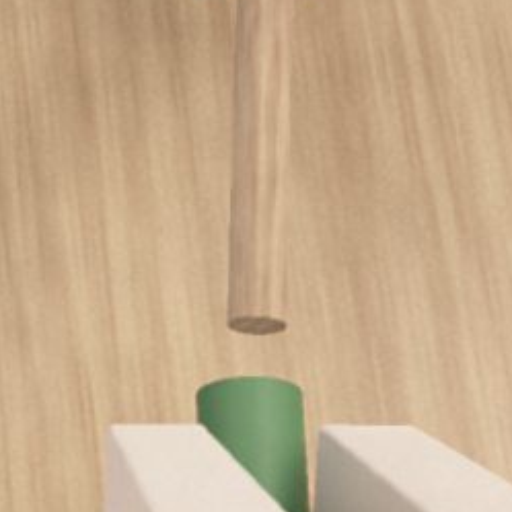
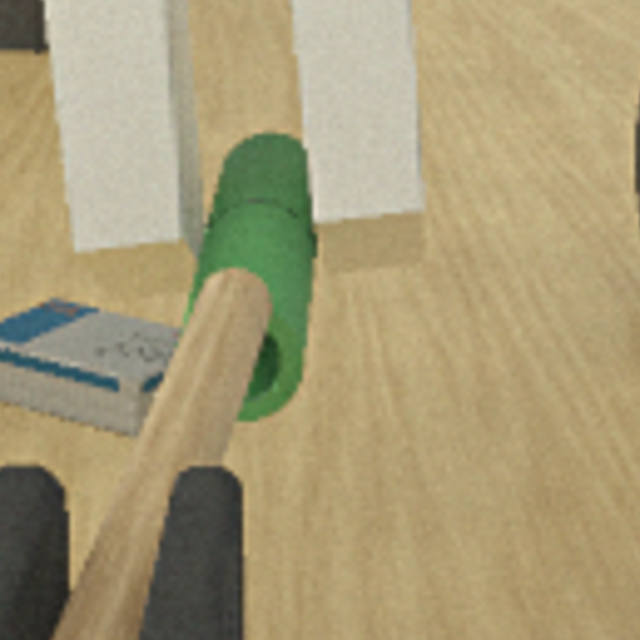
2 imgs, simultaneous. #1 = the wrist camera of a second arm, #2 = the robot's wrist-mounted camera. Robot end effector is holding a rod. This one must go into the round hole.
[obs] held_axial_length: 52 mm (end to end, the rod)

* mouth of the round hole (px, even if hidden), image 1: x=248, y=394
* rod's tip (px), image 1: x=256, y=325
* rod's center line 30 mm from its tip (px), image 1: x=264, y=11
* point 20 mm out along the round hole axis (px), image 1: x=239, y=190
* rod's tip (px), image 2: x=235, y=304
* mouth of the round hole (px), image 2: x=239, y=362
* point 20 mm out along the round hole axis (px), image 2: x=210, y=526
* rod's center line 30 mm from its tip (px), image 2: x=152, y=524
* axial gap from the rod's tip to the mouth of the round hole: 4 mm
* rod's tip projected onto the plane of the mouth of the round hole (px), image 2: x=240, y=278
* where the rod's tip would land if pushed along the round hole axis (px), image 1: x=258, y=368
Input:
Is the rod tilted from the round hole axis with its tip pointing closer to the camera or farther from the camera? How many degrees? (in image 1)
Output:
farther, 4°
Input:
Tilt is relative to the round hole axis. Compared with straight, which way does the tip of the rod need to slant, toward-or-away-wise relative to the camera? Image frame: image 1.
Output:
Toward the camera
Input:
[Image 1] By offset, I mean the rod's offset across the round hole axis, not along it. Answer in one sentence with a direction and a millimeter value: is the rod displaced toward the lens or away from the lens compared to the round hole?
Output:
It is displaced 6 mm toward the lens.
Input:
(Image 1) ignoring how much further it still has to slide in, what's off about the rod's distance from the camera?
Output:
it's too close
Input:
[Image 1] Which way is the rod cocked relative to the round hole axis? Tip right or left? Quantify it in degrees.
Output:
left, 4°
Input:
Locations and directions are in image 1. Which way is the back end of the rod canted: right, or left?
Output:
It's canted right.
